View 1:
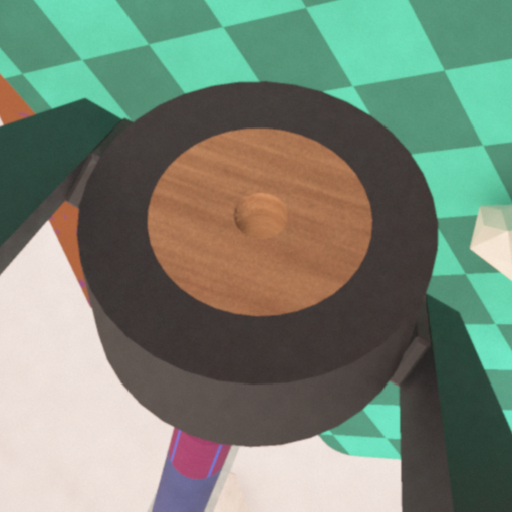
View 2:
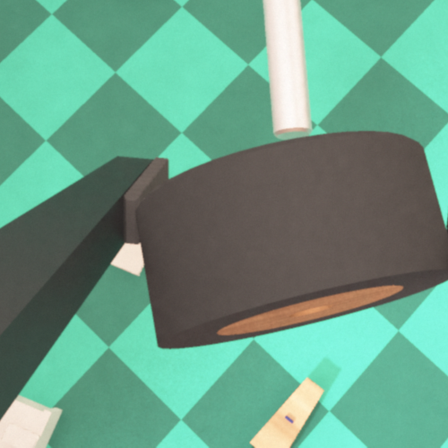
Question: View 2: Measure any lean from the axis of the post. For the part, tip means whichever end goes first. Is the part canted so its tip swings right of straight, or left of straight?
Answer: Left

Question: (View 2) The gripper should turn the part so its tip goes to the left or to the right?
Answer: So the tip goes to the right.

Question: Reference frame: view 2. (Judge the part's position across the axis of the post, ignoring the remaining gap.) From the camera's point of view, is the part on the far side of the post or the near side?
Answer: The near side

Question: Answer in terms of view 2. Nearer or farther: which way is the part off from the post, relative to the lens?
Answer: Nearer

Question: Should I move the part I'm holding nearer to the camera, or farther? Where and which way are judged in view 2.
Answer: I should move it farther.

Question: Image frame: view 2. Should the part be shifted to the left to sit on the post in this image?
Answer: No

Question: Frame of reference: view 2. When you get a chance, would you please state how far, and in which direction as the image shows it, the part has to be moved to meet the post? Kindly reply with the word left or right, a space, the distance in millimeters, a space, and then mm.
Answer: right 2.2 mm

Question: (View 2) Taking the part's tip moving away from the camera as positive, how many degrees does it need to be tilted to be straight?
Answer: -3°

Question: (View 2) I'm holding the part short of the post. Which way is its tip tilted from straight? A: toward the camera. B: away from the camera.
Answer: B
